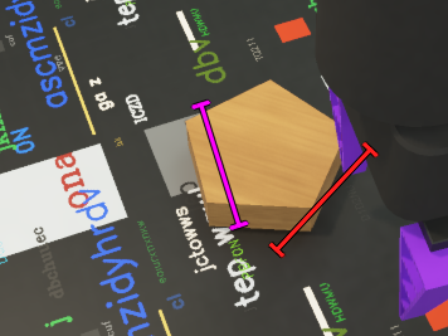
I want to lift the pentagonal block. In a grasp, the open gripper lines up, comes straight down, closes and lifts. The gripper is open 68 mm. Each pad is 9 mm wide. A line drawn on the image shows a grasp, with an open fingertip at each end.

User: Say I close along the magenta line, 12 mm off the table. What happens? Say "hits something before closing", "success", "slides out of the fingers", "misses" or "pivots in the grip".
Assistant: success
